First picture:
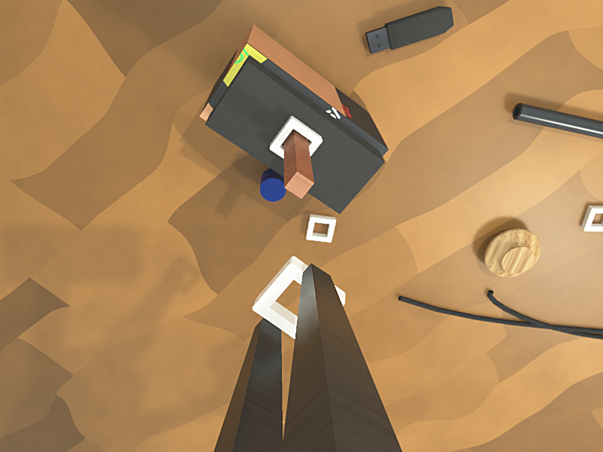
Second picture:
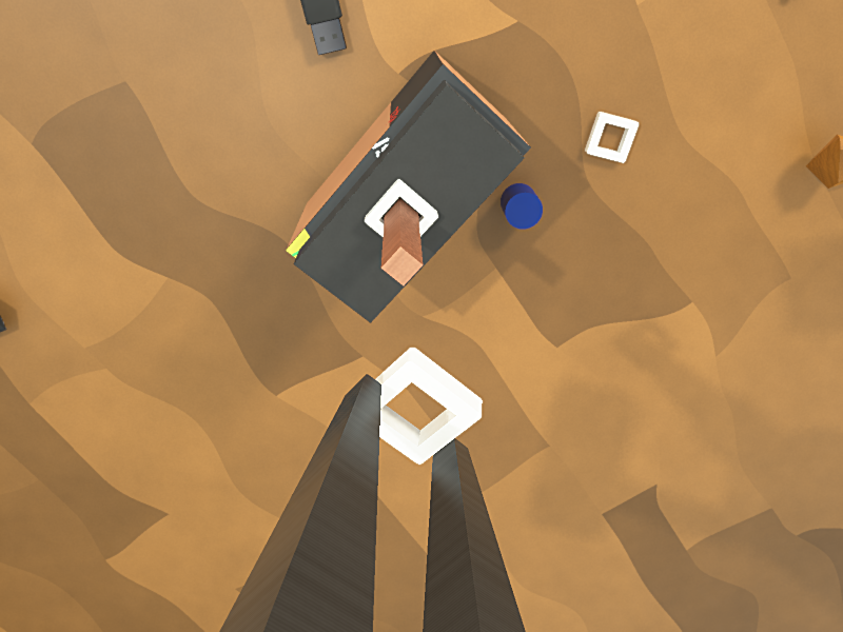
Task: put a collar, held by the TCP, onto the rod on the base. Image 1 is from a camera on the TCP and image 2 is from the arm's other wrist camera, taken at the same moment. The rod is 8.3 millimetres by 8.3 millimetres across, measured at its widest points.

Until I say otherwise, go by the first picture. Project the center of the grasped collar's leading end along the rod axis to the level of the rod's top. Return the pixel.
(293, 192)

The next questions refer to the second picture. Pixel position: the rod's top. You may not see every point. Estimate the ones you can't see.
(402, 266)

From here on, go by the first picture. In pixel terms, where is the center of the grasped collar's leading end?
(300, 296)

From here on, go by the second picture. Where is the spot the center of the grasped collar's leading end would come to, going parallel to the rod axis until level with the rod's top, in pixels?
(411, 274)

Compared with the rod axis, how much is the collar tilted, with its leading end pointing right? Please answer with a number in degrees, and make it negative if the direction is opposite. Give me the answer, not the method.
8

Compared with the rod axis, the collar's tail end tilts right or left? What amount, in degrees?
Left, 8°

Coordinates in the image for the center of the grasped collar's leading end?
(417, 399)

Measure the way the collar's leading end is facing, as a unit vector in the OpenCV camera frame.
[0.09, -0.54, 0.84]

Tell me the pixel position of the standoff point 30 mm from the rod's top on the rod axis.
(402, 310)

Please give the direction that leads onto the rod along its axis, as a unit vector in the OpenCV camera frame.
[-0.04, -0.42, 0.91]

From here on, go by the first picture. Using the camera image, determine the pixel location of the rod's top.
(299, 185)

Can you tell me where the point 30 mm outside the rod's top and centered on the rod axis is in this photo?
(302, 222)

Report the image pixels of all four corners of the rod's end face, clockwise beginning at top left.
(297, 171), (314, 183), (301, 198), (284, 187)

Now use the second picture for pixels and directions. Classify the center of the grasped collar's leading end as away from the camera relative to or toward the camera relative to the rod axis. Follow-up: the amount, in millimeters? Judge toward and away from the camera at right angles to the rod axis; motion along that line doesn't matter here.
Away, 2.4 mm

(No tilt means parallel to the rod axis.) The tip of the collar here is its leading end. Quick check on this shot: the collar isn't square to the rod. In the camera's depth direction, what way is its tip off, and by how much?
Toward the camera, 8°

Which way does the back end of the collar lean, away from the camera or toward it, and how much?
Away from the camera, 8 degrees.

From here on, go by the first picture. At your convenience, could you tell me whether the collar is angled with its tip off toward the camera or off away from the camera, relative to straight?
Away

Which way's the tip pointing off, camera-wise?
Away from the camera.

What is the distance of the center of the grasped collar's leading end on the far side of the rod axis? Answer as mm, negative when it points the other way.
2.7

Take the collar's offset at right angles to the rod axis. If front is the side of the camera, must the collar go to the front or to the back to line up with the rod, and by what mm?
To the front, 2.7 mm.
